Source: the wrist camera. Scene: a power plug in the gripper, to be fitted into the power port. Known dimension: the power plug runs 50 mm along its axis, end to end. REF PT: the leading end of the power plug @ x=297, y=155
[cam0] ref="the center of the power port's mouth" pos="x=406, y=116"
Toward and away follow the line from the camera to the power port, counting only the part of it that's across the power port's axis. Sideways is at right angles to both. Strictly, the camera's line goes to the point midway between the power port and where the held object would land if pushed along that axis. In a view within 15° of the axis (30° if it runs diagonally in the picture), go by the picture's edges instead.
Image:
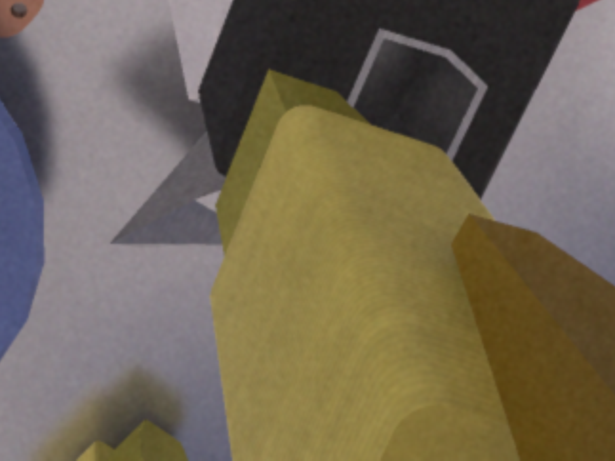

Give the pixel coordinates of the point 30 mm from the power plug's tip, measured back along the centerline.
x=369, y=342

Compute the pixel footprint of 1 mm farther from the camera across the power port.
7.0

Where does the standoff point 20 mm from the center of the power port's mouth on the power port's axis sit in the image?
x=475, y=215

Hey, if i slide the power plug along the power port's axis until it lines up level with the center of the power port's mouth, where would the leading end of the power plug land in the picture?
x=279, y=111

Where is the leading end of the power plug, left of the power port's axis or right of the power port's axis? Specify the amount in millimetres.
Left, 13.8 mm

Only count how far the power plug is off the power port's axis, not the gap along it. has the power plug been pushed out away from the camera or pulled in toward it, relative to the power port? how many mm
pulled in toward the camera, 8.4 mm

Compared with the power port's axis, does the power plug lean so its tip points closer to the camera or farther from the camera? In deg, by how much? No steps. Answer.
Farther, 4.3°
